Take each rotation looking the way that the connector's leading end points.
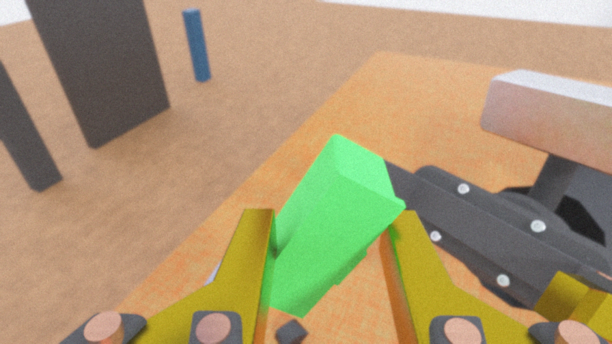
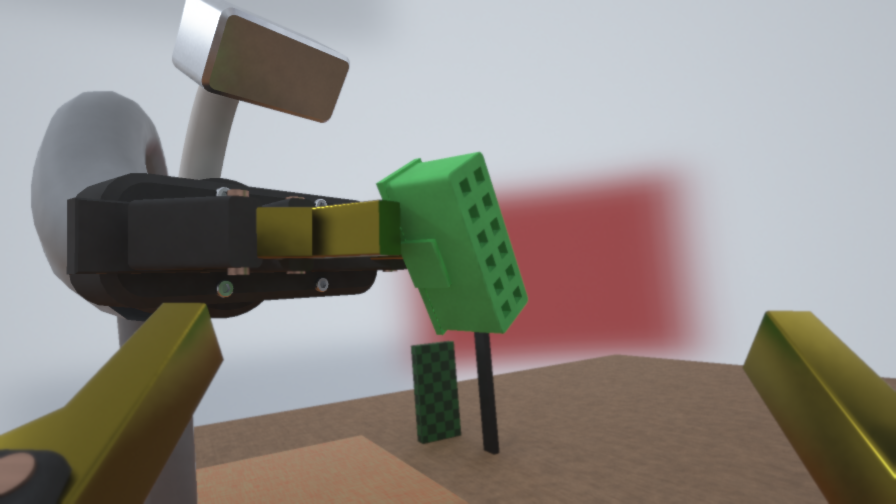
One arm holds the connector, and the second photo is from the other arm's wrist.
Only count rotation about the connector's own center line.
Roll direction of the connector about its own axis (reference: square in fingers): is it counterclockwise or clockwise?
Clockwise
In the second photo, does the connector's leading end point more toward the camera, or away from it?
Toward
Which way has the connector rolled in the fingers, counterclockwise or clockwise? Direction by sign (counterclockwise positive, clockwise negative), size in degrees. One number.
-30
